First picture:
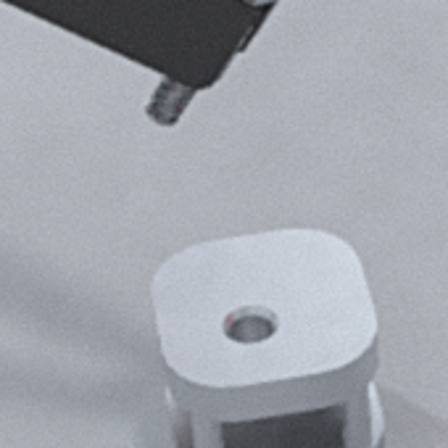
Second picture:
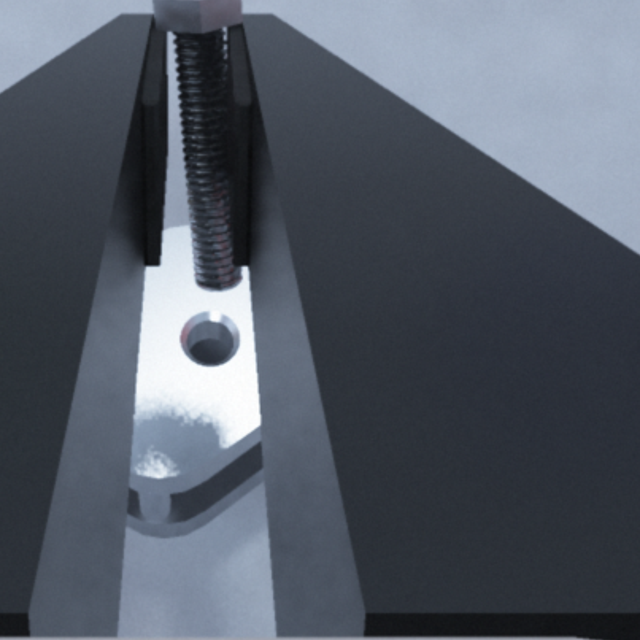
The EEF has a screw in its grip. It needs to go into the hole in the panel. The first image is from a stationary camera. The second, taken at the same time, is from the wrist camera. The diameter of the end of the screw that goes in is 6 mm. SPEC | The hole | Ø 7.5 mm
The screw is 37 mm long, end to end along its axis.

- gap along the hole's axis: 41.3 mm
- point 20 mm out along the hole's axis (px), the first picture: (240, 232)
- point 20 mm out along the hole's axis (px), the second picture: (211, 277)
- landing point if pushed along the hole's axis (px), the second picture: (214, 412)
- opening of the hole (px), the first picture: (250, 324)
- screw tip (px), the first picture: (160, 113)

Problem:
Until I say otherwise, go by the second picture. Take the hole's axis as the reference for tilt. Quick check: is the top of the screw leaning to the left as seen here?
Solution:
Yes.

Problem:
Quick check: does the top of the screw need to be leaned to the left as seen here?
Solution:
No.
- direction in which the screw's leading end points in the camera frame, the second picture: [0.08, 0.93, 0.35]
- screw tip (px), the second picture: (218, 280)

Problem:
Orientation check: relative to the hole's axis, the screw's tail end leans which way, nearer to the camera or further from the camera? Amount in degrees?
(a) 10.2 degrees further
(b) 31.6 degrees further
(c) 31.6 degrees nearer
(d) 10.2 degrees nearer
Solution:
b

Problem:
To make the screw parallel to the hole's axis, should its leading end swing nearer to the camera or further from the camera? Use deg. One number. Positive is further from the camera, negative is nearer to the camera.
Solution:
+31.6
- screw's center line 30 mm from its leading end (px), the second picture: (199, 42)

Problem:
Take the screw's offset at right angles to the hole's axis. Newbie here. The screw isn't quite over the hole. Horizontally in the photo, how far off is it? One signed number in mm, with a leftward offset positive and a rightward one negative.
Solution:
-0.9 mm

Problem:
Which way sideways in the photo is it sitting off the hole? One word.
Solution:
right
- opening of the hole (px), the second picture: (210, 338)

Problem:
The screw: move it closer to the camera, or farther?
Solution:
Farther

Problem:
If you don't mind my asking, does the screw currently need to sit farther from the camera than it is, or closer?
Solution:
farther
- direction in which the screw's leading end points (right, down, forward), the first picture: [-0.43, 0.60, 0.68]
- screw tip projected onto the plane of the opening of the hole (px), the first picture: (186, 308)
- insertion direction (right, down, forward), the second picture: [0.00, 0.61, 0.79]

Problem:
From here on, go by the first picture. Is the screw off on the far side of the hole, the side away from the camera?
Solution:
Yes

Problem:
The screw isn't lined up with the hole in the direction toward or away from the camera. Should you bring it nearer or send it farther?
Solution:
Nearer
